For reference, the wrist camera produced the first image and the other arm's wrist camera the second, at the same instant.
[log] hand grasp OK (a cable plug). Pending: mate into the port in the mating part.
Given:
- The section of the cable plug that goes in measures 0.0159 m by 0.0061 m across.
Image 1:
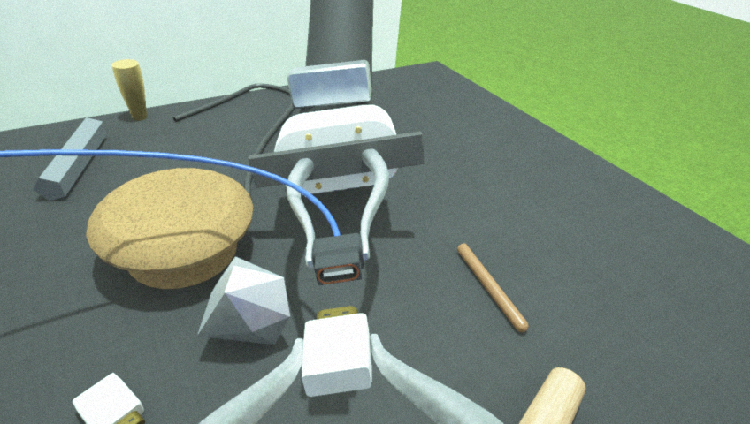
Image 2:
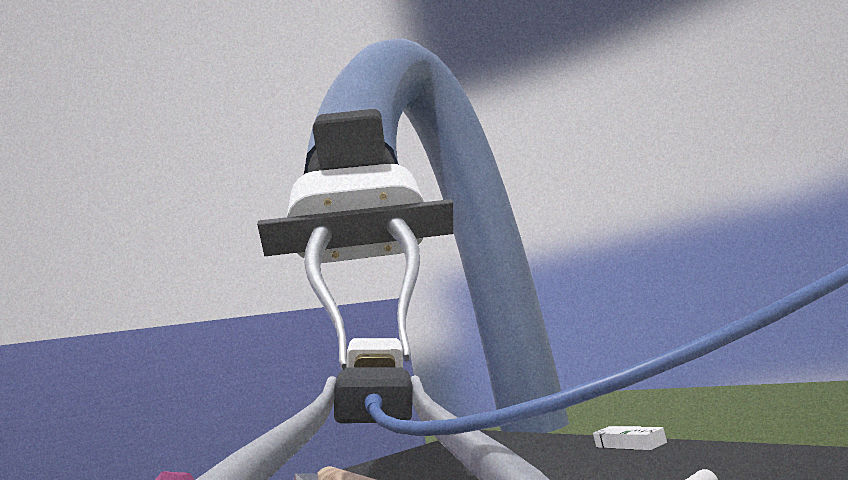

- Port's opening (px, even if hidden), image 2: x=373, y=381
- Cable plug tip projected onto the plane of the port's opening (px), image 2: x=374, y=382
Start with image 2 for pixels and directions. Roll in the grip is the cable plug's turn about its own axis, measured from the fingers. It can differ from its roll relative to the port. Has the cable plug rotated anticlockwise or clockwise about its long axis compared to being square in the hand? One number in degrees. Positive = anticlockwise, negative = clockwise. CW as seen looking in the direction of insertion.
7.6
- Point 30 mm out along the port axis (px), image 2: x=374, y=362
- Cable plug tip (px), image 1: x=337, y=313
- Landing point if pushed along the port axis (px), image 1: x=337, y=274
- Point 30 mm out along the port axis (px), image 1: x=338, y=320
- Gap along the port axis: 26.0 mm
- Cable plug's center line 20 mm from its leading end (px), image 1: x=337, y=351
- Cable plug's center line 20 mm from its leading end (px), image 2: x=375, y=354
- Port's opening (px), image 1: x=338, y=274
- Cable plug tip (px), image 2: x=374, y=365
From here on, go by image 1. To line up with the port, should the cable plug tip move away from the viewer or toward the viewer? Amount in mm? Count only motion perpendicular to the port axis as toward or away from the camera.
Toward, 0.2 mm
